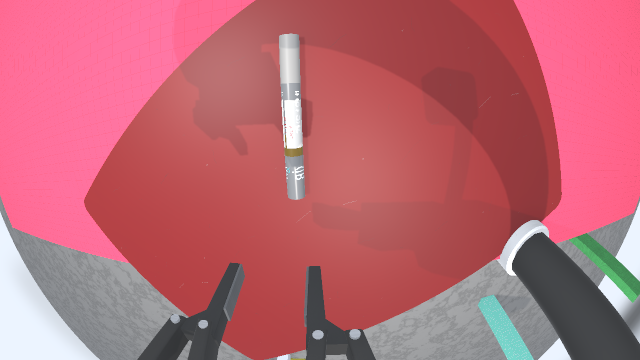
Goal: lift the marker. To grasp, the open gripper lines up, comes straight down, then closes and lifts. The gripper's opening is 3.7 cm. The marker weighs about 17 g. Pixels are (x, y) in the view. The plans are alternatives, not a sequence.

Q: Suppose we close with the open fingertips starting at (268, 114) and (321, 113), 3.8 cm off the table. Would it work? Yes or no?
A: No

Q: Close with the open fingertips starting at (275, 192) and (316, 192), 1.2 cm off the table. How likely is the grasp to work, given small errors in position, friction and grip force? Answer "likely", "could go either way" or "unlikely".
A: could go either way

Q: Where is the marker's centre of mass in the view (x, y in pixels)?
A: (292, 118)

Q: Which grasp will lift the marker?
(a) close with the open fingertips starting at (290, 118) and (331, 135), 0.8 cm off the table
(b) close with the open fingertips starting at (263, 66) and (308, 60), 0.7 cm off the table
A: (b)

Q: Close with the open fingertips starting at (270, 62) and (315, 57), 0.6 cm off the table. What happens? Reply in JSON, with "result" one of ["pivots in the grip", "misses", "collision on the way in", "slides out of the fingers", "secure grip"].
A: {"result": "secure grip"}

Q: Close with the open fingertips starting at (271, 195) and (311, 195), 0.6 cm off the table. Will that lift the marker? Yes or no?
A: Yes

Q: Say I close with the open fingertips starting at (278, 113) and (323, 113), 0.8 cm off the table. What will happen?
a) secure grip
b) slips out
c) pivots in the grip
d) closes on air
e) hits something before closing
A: a

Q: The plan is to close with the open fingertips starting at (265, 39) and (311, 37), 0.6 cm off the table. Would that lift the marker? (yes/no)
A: yes
